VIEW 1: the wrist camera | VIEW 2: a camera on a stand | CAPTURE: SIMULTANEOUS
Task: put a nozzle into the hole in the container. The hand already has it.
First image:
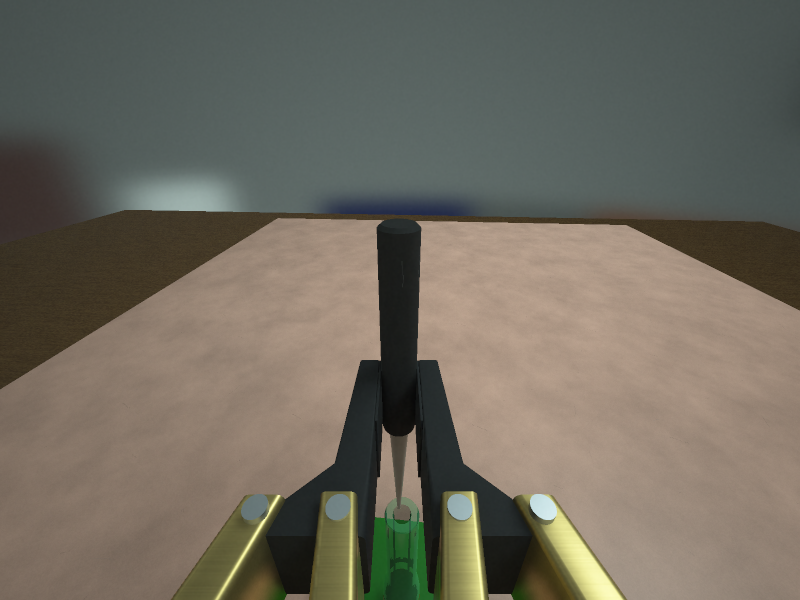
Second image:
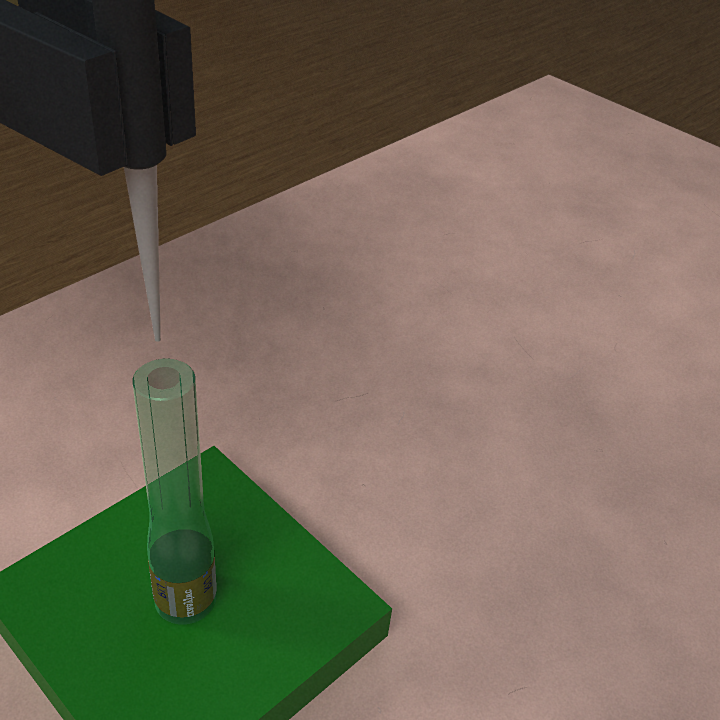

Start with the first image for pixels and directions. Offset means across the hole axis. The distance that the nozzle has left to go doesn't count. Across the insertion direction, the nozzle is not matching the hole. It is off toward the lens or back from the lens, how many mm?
Toward the lens, 3 mm.
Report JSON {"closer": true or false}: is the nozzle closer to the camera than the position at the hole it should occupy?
{"closer": true}
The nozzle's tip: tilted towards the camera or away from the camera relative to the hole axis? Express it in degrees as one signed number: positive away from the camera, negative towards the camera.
0
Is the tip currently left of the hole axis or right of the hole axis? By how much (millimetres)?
Left, 1 mm
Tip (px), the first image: [398, 507]
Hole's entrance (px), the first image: [402, 514]
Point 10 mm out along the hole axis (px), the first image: [402, 500]
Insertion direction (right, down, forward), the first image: [0.00, 0.89, 0.46]
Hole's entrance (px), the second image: [163, 377]
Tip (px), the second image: [157, 339]
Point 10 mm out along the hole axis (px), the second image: [160, 346]
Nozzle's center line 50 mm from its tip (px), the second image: [138, 146]
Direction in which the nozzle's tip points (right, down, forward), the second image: [-0.07, 0.75, 0.66]
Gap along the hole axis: 10 mm
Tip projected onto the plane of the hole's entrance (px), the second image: [160, 370]
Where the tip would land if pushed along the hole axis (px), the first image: [398, 520]
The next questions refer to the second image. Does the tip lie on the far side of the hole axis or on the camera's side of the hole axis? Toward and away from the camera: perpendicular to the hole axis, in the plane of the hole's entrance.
Far side
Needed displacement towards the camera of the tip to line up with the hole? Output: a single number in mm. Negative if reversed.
3
